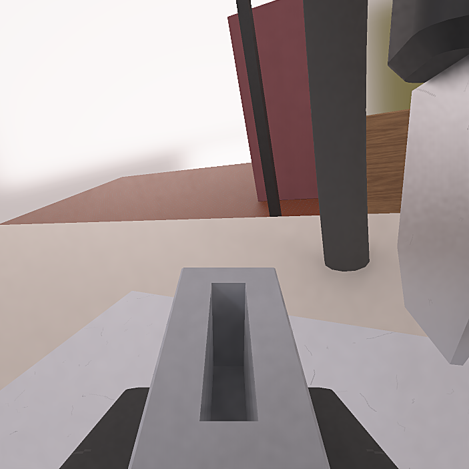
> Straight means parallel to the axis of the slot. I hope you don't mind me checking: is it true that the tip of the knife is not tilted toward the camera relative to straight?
No
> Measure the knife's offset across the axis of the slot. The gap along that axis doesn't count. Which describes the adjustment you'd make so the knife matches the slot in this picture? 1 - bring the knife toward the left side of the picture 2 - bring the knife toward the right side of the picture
1
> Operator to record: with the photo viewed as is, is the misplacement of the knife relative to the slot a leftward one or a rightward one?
Rightward
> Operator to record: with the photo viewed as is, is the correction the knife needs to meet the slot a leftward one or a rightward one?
Leftward
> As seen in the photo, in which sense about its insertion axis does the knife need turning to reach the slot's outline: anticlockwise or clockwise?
anticlockwise
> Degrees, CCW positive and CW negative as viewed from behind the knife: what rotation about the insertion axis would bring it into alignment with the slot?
11°
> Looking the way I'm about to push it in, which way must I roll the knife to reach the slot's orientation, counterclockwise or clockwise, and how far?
Counterclockwise, 11°.
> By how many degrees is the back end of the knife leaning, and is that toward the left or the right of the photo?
4°, toward the left.
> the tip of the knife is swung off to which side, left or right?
right
